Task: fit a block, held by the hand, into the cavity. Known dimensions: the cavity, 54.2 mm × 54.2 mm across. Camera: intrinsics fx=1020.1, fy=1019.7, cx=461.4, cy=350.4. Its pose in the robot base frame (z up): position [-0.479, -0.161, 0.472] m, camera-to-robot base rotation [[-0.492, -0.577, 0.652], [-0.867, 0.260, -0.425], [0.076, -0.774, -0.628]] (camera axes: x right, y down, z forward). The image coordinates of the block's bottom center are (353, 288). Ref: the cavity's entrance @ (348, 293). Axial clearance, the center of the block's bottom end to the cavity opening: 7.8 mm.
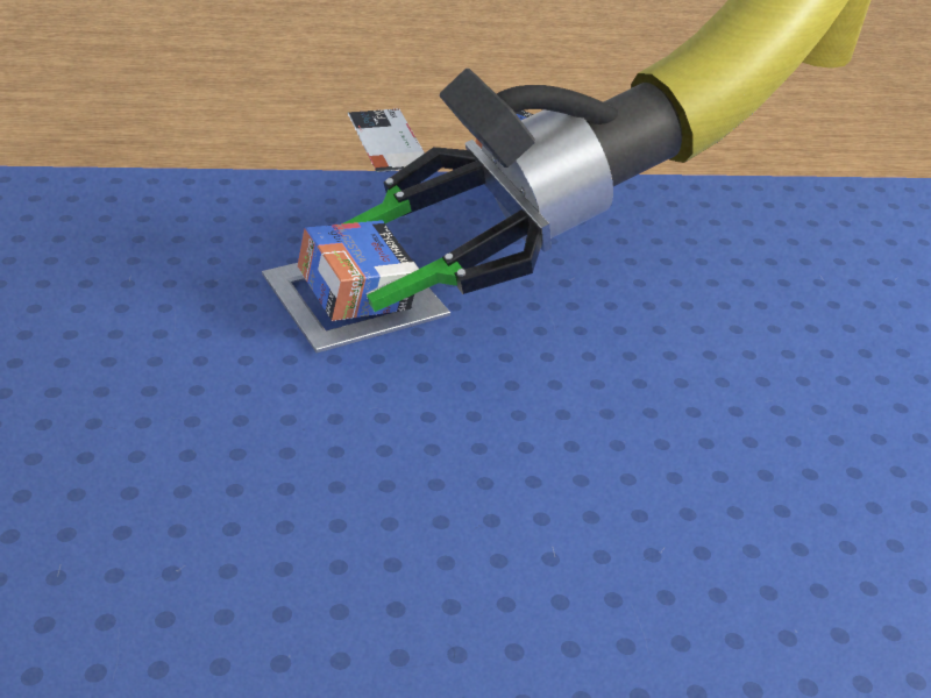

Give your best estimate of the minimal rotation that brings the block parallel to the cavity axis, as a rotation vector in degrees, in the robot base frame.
[-8, 6, 0]
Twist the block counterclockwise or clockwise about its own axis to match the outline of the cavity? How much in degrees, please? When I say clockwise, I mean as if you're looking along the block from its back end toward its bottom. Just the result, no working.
0°
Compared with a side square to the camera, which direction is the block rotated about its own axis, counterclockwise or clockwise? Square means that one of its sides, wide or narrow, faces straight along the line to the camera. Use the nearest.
counterclockwise
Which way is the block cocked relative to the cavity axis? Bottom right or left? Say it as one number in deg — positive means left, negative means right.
10
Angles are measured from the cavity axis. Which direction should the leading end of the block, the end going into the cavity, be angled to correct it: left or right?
right
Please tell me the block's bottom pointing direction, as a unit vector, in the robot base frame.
[0.10, 0.15, -0.98]
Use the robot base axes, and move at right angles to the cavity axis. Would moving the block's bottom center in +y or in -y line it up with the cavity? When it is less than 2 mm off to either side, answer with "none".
none
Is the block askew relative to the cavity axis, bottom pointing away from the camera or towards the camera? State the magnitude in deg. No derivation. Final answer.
1° away
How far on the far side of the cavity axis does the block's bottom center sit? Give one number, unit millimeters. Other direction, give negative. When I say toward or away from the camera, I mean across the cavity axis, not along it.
-6.3
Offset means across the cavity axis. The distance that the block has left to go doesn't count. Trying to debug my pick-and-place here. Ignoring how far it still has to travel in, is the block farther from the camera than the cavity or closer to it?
Closer
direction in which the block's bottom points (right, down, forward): [-0.25, 0.75, 0.62]
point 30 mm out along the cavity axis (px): (349, 252)
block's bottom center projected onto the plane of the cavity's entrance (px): (353, 299)
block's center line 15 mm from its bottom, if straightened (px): (353, 268)
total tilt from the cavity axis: 10°
